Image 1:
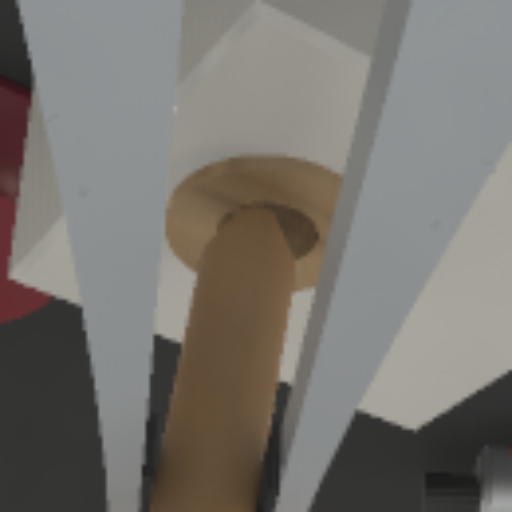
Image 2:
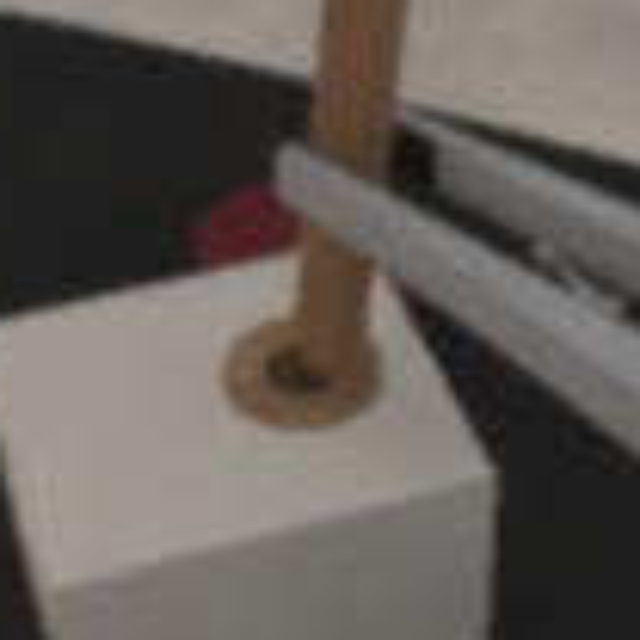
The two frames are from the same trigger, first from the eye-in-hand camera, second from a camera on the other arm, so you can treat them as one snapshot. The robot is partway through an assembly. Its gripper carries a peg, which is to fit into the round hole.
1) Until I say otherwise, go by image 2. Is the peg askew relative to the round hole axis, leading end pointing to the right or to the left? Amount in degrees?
Left, 7 degrees
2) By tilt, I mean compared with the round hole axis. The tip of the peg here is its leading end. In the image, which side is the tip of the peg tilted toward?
Left
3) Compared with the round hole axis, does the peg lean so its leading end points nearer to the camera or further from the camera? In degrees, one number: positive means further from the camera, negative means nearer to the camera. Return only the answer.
-2
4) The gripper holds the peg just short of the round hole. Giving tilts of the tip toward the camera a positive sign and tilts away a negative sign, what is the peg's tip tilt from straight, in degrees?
+2°
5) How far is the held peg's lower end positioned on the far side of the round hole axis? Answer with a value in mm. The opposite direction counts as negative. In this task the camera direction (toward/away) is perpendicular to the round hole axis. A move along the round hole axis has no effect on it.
-1.7
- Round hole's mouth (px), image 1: (267, 234)
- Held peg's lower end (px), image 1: (256, 218)
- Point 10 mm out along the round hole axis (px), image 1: (263, 298)
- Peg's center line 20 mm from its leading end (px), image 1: (233, 342)
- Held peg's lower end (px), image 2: (325, 370)
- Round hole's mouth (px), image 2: (302, 366)
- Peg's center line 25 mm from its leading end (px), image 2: (338, 248)
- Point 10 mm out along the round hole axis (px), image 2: (299, 321)
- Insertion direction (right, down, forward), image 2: [0.00, 0.70, 0.71]
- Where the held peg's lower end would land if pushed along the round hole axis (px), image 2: (325, 372)
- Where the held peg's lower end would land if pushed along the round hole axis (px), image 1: (257, 216)
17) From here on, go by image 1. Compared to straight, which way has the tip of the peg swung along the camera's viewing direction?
Away from the camera
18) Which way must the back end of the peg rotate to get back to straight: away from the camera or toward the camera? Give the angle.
Away from the camera, 4°
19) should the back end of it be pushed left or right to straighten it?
right
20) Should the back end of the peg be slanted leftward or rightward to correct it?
It should be slanted rightward.
